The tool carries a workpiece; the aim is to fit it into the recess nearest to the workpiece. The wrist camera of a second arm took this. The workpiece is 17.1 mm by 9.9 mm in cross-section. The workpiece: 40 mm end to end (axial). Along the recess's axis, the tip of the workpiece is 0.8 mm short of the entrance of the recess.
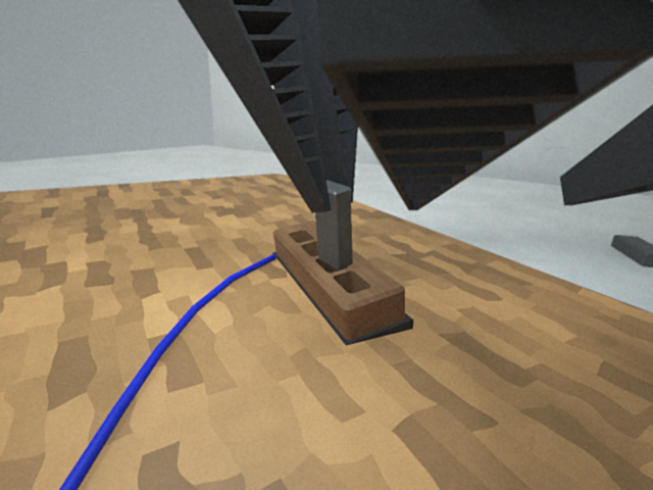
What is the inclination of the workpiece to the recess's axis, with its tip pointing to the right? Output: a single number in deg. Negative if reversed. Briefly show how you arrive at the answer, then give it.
Tip at (335, 261)
30 mm back along its center line: (332, 206)
If it were straight, that would be at (330, 205)
The difference has a component of 2.3 px to the right
At about 2.13 px/mm, that's 2.3 / 2.13 = 1.1 mm
Its tail end leans asin(1.1 / 30) = 2° that way, so its tip points to the left
Final answer: -2

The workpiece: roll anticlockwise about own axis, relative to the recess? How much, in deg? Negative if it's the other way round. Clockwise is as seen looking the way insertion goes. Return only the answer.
+15

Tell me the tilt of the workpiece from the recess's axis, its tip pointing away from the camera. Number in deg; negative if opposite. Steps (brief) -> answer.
Tip at (335, 261)
30 mm back along its center line: (332, 206)
If it were straight, that would be at (330, 205)
The difference has a component of 1.4 px nearer to the camera
At about 0.67 px/mm, that's 1.4 / 0.67 = 2.1 mm
Its tail end leans asin(2.1 / 30) = 4° that way, so its tip points further from the camera
Final answer: +4

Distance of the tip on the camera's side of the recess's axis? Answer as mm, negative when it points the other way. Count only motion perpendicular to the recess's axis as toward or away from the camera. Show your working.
Tip at (335, 261), recess at (331, 263)
Gap along the axis ≈ 0.8 mm
Pushed straight in, it lands at (335, 263)
Its miss has a component of 0.1 px nearer to the camera
Scale that way ≈ 0.91 px/mm
Offset = 0.1 / 0.91 = 0.1 mm
Final answer: +0.1

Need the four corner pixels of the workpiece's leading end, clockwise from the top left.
(319, 259), (331, 253), (351, 264), (339, 270)

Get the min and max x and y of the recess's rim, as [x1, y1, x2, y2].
[313, 253, 349, 274]

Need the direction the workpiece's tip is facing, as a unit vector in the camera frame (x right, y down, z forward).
[0.06, 0.88, 0.47]

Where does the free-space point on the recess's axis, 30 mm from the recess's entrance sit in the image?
(325, 207)

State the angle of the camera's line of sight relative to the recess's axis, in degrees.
63

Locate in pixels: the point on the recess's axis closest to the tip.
(331, 262)
